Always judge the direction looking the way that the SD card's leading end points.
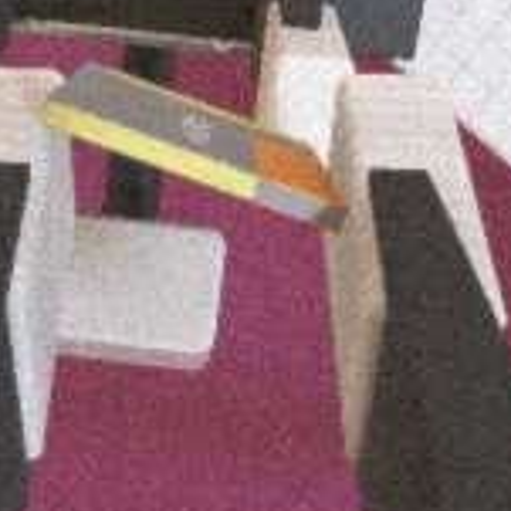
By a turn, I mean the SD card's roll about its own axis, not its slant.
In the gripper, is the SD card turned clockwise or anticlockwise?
Clockwise
